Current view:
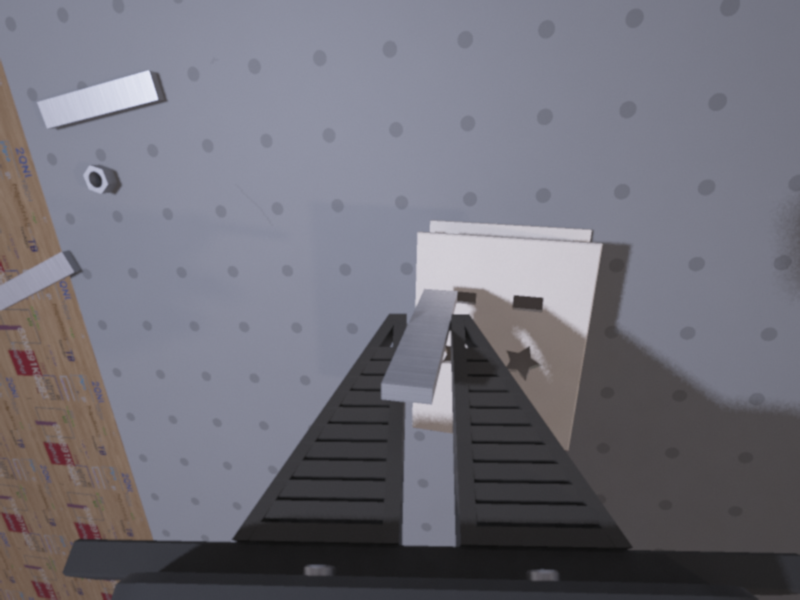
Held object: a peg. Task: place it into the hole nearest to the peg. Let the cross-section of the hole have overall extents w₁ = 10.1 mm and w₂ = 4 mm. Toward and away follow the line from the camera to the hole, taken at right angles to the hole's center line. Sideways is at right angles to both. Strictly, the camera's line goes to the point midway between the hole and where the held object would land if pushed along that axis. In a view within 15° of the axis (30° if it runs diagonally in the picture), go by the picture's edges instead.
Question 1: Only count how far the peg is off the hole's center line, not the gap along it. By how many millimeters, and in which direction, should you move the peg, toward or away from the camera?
2.8 mm away from the camera
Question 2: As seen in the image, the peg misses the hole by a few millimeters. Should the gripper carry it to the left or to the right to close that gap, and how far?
To the right, 5.6 mm
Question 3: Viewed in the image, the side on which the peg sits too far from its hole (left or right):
Left
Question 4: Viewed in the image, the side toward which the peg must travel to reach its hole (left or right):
Right
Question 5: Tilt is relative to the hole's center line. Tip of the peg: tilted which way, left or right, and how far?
3° to the left
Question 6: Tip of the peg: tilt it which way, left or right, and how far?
3° to the right
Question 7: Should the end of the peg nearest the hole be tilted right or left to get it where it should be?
right
